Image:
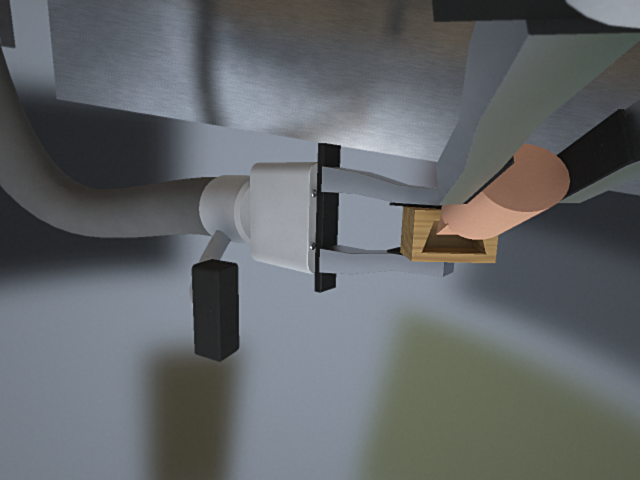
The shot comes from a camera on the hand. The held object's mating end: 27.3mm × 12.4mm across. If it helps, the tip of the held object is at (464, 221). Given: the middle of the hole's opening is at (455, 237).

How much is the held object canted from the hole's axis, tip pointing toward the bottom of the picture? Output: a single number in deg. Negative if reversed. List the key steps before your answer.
Tip at (464, 221)
50 mm back along its center line: (518, 180)
If it were straight, that would be at (527, 239)
The difference has a component of 54.4 px toward the top of the picture
At about 3.15 px/mm, that's 54.4 / 3.15 = 17.3 mm
Its tail end leans asin(17.3 / 50) = 20° that way, so its tip points toward the bottom of the picture
=> 20
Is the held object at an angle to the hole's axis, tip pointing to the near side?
no
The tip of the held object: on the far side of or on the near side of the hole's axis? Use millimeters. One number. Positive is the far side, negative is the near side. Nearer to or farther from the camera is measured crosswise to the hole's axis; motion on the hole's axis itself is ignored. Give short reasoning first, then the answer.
Tip at (464, 221), hole at (455, 237)
Gap along the axis ≈ 8.6 mm
Pushed straight in, it lands at (456, 219)
Its miss has a component of 5.4 px to the near side
Scale that way ≈ 2.01 px/mm
Offset = 5.4 / 2.01 = 2.7 mm
=> -2.7
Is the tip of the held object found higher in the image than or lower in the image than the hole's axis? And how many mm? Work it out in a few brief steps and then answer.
Tip at (464, 221), hole at (455, 237)
Gap along the axis ≈ 8.6 mm
Pushed straight in, it lands at (456, 219)
Its miss has a component of 16.6 px toward the top of the picture
Scale that way ≈ 2.09 px/mm
Offset = 16.6 / 2.09 = 7.9 mm
=> 7.9 mm higher
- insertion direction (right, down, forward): [-0.03, -0.16, 0.99]
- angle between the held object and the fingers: 0°
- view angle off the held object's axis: 25°
